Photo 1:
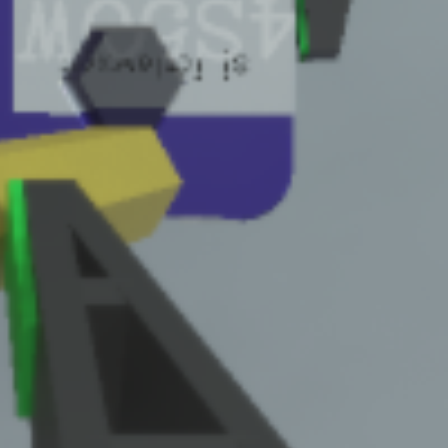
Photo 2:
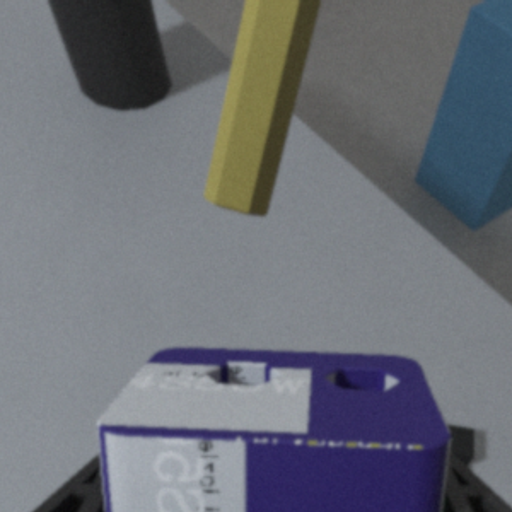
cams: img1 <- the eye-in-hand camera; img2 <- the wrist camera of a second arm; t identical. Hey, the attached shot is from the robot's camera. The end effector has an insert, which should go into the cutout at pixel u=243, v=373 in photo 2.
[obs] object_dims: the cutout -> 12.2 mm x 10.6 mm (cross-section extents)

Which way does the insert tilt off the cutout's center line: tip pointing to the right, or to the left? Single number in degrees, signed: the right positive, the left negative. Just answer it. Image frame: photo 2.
-14
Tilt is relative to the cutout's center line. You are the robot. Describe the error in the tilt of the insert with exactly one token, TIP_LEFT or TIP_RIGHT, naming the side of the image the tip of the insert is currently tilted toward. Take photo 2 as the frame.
TIP_LEFT
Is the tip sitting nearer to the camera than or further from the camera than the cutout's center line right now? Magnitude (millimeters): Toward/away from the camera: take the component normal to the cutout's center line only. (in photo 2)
further, 8 mm
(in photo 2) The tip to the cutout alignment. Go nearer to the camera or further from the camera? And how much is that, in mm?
nearer, 8 mm
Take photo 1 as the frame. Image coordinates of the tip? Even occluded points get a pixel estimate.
(124, 180)
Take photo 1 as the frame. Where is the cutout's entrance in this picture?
(121, 81)
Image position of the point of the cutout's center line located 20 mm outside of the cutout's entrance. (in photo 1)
(104, 84)
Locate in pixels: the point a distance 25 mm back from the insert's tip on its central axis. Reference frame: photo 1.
(15, 208)
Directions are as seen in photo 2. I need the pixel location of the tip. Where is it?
(234, 208)
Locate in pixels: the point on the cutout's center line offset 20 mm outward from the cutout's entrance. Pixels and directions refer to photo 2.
(242, 247)
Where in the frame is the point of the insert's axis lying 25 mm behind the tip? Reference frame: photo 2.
(275, 36)
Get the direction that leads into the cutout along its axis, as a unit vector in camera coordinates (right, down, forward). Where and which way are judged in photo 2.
[-0.03, 0.93, 0.37]
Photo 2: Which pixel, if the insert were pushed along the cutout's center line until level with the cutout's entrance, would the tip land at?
(236, 357)
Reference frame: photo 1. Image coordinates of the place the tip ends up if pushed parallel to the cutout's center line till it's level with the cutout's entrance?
(143, 163)
